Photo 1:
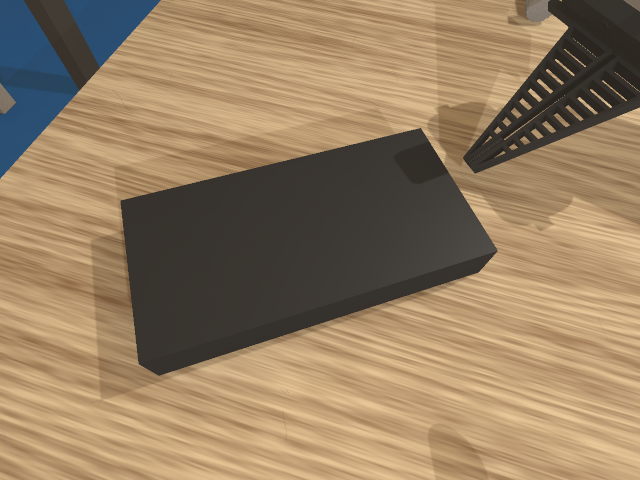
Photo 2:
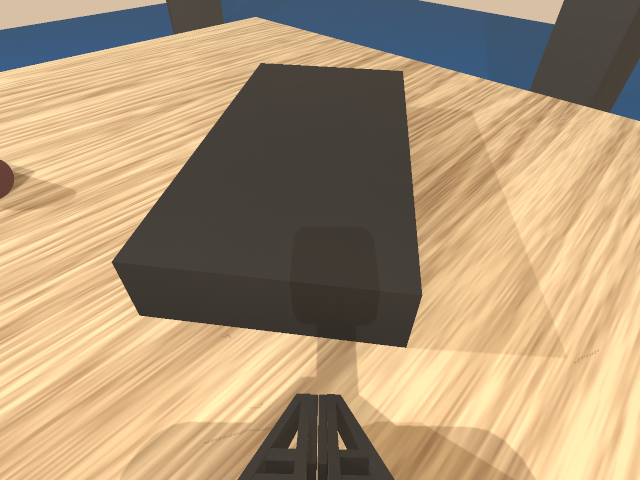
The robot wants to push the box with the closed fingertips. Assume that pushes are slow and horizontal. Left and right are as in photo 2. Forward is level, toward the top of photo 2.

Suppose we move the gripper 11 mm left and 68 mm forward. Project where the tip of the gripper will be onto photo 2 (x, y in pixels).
(294, 252)

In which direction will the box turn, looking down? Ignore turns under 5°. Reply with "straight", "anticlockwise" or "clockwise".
straight

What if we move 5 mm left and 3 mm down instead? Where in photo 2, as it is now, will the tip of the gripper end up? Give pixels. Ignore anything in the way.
(301, 409)

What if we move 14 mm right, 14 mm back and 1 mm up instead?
(369, 454)
